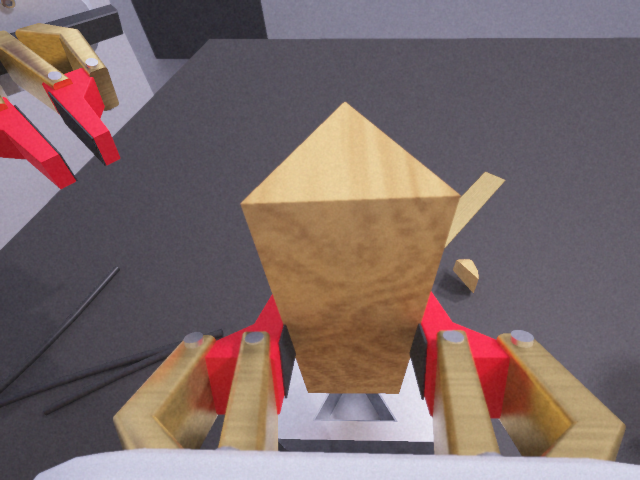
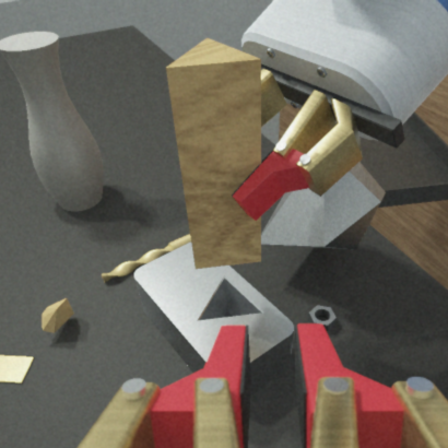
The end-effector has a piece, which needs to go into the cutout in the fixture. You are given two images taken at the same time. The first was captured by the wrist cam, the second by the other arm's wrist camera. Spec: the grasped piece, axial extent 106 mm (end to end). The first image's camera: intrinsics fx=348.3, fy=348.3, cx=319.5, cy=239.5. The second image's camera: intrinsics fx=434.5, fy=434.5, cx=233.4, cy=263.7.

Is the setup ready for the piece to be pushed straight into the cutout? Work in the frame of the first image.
Yes. It's lined up and straight, so slide it straight in.

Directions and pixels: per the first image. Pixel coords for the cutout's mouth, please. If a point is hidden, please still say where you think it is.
[353, 395]

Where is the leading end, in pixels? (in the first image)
[352, 367]

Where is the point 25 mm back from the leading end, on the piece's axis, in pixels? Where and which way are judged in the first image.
[351, 342]

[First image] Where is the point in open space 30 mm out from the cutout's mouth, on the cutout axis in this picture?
[353, 375]

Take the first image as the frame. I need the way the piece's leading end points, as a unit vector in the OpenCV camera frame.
[0.08, 0.64, 0.77]

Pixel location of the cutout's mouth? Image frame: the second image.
[228, 302]

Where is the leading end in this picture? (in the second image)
[226, 252]

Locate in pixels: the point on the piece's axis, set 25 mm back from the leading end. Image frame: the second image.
[223, 217]

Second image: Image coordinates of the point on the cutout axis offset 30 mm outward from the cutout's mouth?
[226, 268]

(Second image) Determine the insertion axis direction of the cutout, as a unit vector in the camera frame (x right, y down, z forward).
[0.04, 0.72, 0.69]

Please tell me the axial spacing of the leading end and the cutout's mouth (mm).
41.9

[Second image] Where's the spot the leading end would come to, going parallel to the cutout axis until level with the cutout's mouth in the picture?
[229, 301]

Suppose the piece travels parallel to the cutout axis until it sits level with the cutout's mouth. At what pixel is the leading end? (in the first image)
[353, 396]
